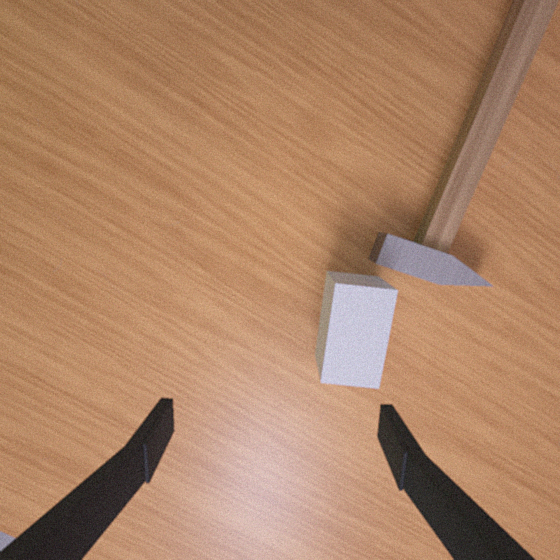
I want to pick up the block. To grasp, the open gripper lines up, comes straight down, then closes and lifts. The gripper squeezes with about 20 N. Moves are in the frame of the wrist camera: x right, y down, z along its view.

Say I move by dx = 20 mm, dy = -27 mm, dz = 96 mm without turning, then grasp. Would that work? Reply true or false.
false

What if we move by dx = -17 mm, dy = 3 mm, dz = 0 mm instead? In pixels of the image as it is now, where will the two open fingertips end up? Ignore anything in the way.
(131, 421) and (335, 427)

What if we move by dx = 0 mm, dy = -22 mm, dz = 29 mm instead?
(192, 346) and (360, 351)

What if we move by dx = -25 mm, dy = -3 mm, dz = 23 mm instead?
(136, 387) and (310, 393)

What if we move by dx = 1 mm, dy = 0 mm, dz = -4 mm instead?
(173, 418) and (384, 424)
